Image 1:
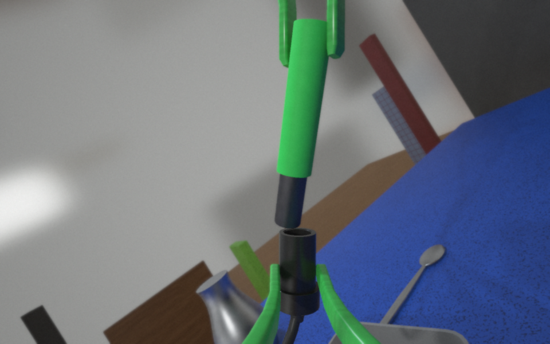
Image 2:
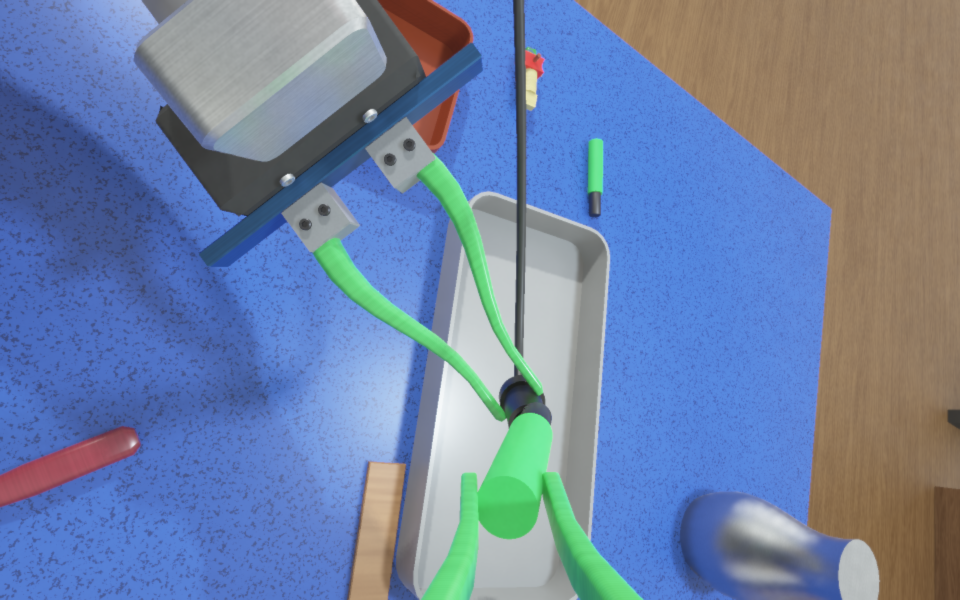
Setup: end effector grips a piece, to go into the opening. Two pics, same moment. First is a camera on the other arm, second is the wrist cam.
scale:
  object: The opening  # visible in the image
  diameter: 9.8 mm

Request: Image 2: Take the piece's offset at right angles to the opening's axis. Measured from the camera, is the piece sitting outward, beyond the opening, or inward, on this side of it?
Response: Inward
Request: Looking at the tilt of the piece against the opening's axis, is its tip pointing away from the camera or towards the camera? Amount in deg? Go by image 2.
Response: 10° away
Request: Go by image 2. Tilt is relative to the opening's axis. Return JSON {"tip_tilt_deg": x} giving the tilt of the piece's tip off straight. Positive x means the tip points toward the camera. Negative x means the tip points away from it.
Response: {"tip_tilt_deg": -10}
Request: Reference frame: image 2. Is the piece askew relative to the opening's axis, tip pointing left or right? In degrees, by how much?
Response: 10° right
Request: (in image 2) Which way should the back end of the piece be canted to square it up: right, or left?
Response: It should be canted right.
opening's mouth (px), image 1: [297, 231]
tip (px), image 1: [287, 222]
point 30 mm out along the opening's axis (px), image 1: [297, 149]
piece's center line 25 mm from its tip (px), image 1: [296, 154]
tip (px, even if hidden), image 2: [536, 416]
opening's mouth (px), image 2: [529, 424]
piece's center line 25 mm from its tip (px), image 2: [528, 441]
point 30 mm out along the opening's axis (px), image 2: [542, 469]
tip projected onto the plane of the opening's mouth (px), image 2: [535, 412]
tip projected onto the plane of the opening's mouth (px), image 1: [287, 233]
